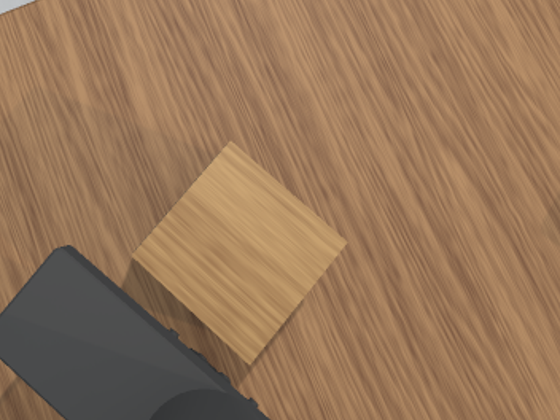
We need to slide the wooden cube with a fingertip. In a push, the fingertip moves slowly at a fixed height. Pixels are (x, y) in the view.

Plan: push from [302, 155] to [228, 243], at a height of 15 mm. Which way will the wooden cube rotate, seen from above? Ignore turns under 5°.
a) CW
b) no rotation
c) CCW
b
